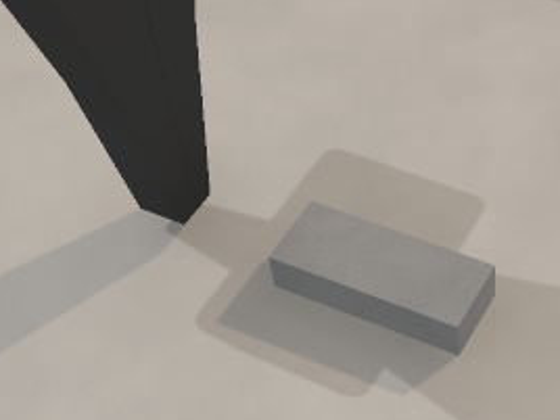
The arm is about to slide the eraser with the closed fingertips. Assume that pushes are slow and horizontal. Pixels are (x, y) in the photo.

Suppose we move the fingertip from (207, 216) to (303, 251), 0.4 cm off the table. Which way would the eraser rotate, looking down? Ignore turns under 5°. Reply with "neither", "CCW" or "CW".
neither
